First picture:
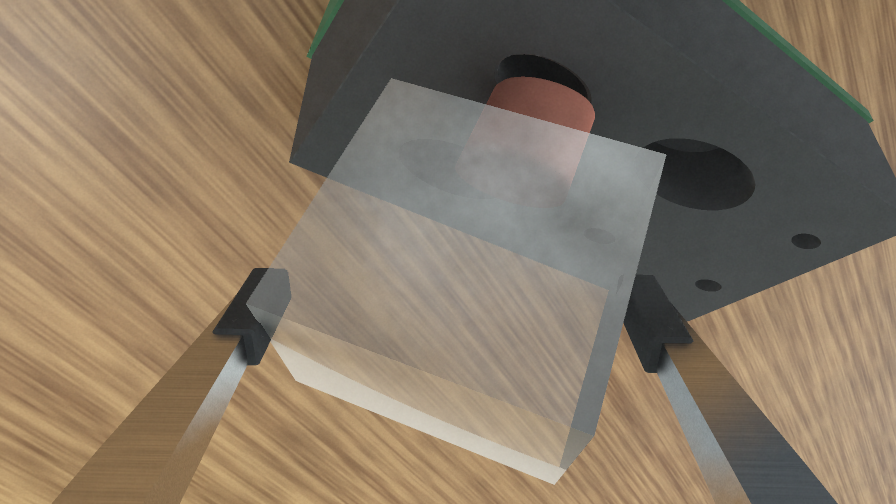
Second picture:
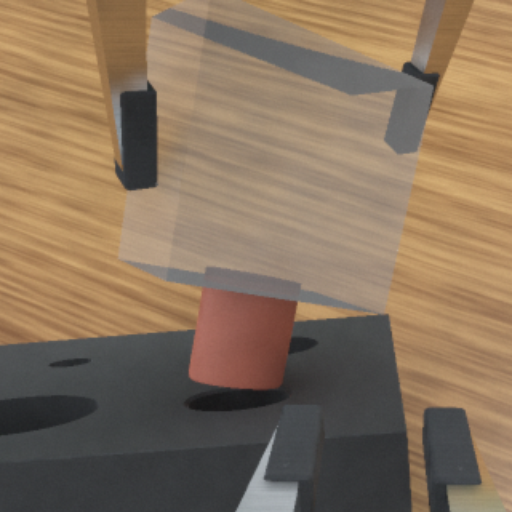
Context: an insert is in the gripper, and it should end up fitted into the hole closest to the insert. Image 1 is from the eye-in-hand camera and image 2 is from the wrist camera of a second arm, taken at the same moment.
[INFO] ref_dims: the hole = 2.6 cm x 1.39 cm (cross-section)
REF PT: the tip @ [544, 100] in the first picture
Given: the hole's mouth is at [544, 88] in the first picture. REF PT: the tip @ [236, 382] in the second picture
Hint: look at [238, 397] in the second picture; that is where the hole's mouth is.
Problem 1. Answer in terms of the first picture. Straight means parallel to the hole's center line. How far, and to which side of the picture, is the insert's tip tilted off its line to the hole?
20° to the right

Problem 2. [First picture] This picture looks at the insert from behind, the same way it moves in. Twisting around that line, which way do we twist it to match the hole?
Clockwise.

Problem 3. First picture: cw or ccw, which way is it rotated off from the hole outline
ccw

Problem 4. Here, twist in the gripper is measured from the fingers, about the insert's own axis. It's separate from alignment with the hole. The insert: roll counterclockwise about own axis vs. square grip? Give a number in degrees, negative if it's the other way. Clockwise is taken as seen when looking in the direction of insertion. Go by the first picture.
0
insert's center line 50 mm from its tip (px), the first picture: [472, 269]
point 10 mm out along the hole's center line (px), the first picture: [546, 118]
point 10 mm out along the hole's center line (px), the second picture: [232, 360]
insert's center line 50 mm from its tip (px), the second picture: [272, 178]
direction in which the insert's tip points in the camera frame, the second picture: [-0.21, 0.96, 0.19]
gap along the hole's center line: 4.3 mm
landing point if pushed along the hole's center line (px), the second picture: [239, 397]
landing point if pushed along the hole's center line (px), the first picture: [543, 87]

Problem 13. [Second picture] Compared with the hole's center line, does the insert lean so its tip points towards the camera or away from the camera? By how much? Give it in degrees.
towards, 8°

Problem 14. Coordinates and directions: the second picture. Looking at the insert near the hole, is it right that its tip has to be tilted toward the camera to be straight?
No
